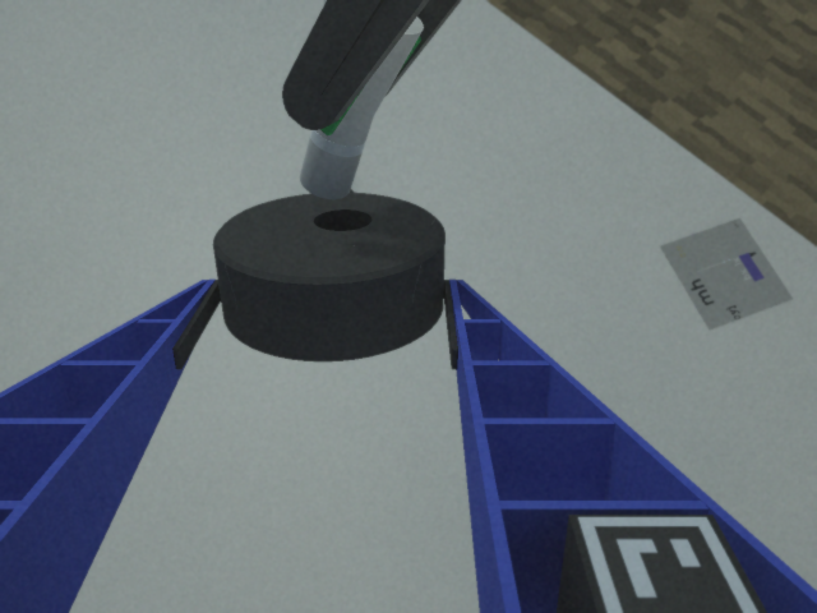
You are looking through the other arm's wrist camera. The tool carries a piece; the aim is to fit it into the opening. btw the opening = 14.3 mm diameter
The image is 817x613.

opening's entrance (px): (342, 219)
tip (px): (324, 184)
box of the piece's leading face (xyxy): [300, 170, 348, 199]
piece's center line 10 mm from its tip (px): (334, 149)
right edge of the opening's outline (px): (371, 218)
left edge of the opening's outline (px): (313, 221)
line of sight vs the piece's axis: 59°
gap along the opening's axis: 8.5 mm
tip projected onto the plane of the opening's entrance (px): (326, 217)
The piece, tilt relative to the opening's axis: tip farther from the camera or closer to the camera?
farther
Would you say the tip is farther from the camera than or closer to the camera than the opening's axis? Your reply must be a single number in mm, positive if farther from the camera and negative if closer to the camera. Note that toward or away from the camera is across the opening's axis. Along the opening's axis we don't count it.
1.8
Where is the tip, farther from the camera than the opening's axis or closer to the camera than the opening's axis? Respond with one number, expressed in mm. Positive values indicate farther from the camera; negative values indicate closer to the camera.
1.8
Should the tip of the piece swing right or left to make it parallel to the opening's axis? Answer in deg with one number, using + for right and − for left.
17
